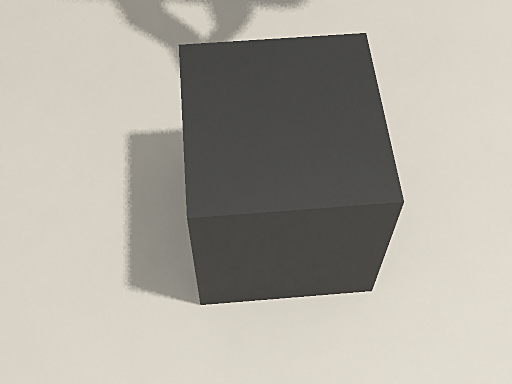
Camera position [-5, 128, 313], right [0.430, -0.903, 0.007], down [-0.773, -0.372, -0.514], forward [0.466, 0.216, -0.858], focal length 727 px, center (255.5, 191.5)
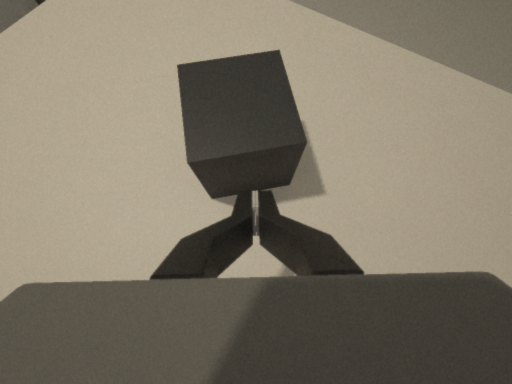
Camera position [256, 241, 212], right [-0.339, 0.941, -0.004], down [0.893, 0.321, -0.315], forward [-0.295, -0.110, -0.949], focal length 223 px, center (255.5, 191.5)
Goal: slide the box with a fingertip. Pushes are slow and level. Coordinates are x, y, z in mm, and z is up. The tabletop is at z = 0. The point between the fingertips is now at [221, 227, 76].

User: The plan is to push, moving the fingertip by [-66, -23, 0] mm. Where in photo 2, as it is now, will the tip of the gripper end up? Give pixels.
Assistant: [257, 111]

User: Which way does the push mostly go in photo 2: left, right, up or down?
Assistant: up

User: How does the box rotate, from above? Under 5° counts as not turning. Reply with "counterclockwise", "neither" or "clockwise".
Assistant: counterclockwise

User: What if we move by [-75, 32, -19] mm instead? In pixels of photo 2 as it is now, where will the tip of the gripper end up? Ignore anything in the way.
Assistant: [325, 138]

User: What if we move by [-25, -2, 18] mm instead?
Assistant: [266, 156]

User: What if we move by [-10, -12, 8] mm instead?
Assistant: [243, 179]

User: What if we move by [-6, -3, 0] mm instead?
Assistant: [254, 193]

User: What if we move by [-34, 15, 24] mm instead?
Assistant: [300, 146]

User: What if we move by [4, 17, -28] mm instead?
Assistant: [275, 227]

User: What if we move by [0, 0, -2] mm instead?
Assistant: [255, 205]

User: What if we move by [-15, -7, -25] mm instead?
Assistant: [253, 191]
